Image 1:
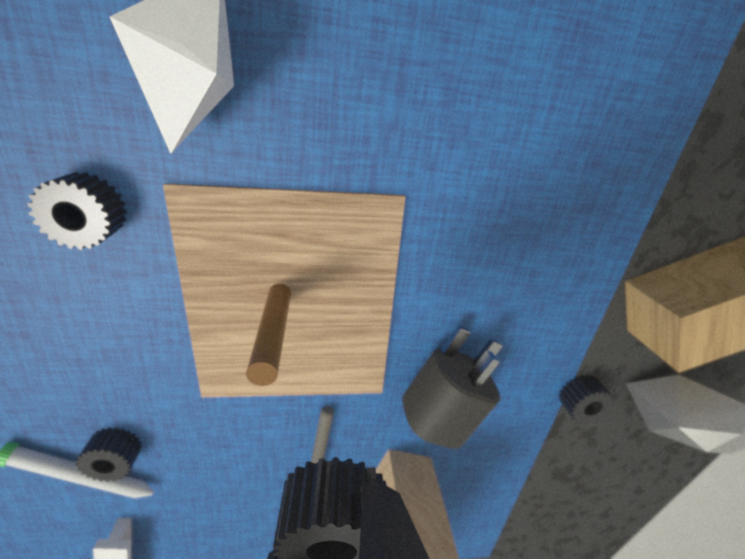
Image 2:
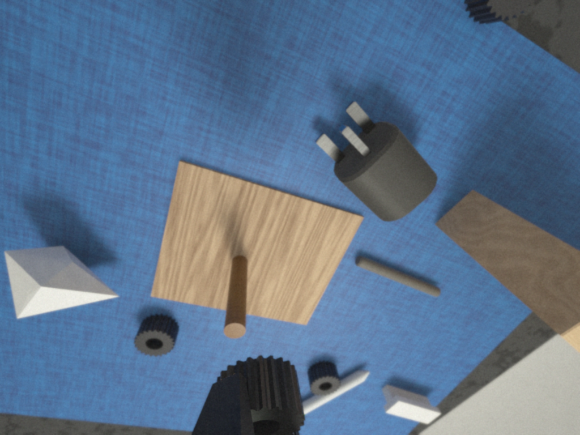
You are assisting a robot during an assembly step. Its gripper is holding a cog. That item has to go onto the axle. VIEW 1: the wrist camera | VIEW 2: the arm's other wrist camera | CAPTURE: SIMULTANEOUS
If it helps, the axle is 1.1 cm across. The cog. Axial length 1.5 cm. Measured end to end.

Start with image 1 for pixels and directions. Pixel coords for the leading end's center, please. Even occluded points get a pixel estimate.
(335, 487)

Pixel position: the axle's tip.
(261, 374)

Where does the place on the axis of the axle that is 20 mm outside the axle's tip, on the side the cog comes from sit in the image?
(251, 419)

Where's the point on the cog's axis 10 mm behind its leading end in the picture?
(333, 527)

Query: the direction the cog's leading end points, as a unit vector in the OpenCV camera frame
[-0.02, -0.54, 0.84]

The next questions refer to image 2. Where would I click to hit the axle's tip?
(234, 331)

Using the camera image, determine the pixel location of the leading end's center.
(257, 378)

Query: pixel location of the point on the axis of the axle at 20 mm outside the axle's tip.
(232, 367)

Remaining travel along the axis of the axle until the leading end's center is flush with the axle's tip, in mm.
41.0 mm

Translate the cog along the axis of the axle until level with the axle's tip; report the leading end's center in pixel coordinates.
(256, 295)

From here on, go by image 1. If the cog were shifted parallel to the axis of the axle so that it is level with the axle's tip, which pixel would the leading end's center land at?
(333, 380)

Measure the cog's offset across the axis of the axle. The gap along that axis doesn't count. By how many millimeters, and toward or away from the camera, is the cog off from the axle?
1.2 mm away from the camera.

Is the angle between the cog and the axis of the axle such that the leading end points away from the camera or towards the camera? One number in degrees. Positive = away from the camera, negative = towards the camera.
-5.3

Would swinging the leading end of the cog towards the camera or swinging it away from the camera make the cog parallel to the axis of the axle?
away

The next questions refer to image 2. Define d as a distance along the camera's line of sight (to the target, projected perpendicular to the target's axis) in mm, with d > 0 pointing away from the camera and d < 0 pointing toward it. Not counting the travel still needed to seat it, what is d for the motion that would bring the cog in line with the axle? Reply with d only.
23.6
